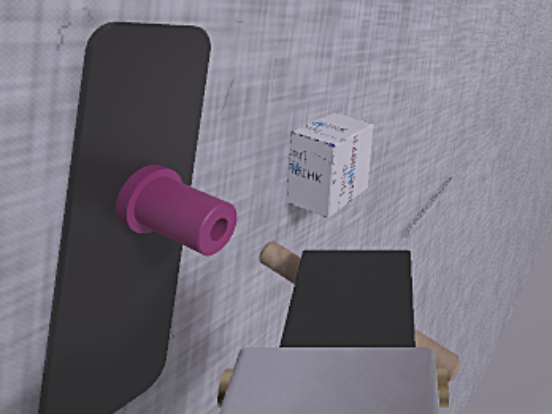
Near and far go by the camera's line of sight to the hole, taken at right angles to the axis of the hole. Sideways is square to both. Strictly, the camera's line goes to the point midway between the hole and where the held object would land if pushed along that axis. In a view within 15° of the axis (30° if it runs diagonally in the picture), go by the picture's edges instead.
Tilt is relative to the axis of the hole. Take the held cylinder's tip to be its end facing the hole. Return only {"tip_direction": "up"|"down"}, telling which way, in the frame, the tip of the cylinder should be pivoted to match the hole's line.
{"tip_direction": "down"}
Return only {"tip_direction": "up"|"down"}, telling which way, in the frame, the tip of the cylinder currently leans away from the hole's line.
{"tip_direction": "up"}
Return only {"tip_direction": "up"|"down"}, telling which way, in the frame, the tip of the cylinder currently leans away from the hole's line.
{"tip_direction": "up"}
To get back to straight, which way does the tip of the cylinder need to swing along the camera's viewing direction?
Away from the camera
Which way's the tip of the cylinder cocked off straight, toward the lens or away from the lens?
Toward
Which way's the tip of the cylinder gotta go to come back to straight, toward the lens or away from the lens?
Away
